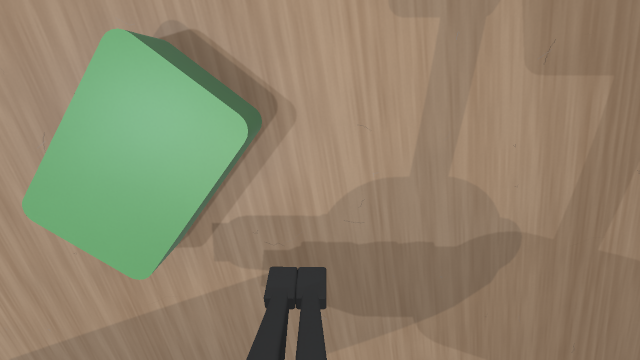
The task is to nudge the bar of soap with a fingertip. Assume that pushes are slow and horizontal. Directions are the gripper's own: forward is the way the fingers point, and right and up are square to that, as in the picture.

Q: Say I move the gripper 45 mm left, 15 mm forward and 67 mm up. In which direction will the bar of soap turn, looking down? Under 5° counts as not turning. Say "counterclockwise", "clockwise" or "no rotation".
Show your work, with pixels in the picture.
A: The push goes from (298, 272) to (158, 95).
In the picture, it goes mostly up.
The center of mass is at (148, 162). Projected to the push's height, it's at (139, 167).
The push's line passes right of the center of mass.
Pushing up, right of the center of mass, turns it counterclockwise.
Answer: counterclockwise

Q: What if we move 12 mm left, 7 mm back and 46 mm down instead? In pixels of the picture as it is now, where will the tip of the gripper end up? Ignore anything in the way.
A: (274, 352)
